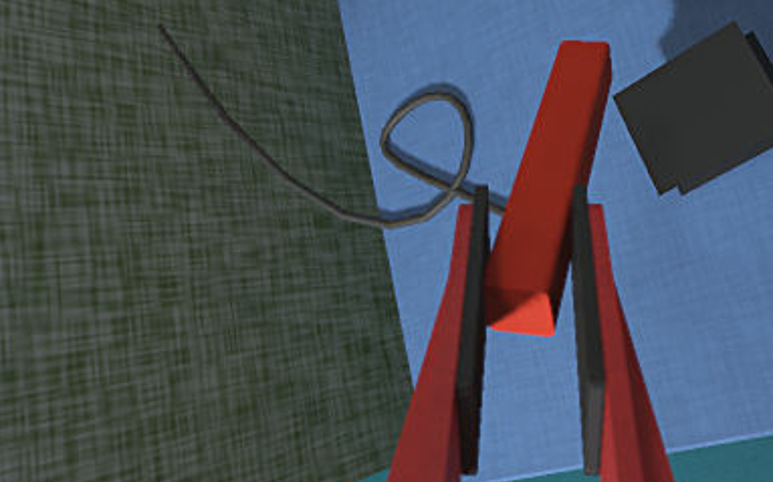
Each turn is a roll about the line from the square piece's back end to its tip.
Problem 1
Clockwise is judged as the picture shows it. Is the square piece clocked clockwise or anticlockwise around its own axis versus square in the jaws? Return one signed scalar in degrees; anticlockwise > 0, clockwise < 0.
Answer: 8

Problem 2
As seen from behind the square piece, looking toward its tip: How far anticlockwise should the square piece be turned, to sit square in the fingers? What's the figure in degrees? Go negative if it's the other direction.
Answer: -8
